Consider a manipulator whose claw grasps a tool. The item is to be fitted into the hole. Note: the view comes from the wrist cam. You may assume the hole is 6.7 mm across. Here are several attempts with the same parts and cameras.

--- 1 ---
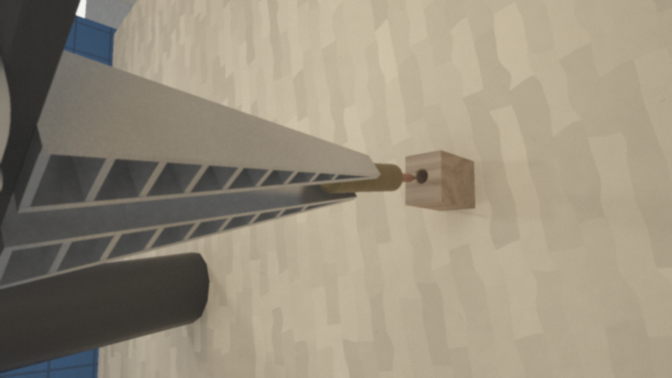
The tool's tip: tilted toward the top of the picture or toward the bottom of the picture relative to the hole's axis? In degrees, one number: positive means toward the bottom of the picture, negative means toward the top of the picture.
-7

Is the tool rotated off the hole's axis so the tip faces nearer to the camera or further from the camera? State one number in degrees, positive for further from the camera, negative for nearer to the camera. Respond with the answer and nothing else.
+7

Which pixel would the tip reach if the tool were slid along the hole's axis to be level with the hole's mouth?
(418, 178)

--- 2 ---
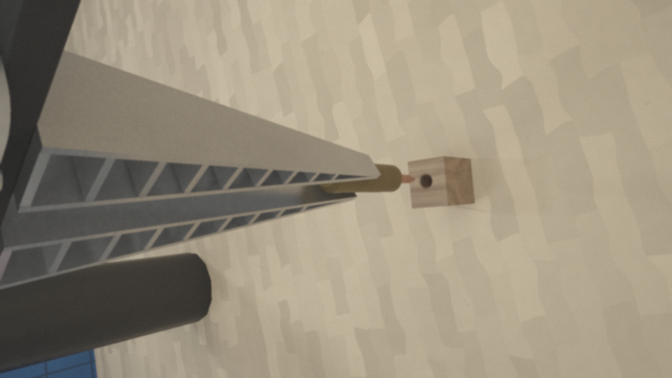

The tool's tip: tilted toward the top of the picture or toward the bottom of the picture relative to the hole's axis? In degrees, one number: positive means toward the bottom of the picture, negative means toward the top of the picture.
+1

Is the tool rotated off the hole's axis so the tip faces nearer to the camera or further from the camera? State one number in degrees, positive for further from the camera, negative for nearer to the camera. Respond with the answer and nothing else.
+1

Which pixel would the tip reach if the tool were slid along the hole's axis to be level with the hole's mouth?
(427, 179)

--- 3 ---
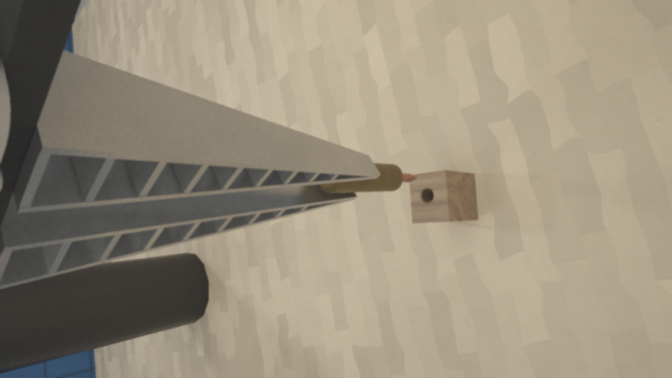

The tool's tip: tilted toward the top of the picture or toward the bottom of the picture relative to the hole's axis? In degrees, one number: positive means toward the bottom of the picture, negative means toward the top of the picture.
-2

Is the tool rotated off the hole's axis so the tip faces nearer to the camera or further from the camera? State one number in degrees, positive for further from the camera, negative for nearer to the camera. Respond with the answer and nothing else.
+2

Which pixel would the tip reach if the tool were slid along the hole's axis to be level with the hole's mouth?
(424, 178)

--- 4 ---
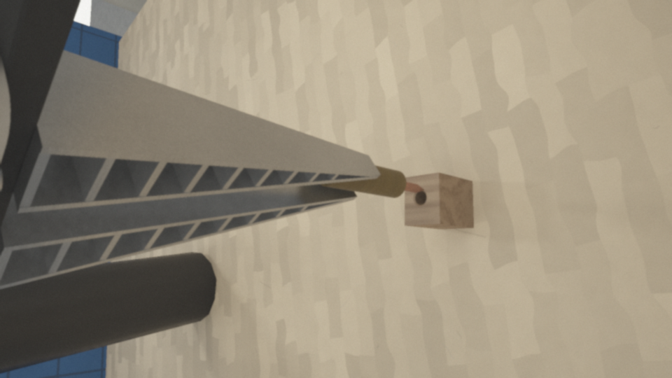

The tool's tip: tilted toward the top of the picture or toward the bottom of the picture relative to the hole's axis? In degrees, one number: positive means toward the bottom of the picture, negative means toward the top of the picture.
0

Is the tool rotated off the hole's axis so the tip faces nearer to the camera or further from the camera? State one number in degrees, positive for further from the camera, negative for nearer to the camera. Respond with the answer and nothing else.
0

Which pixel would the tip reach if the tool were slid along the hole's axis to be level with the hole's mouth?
(429, 191)
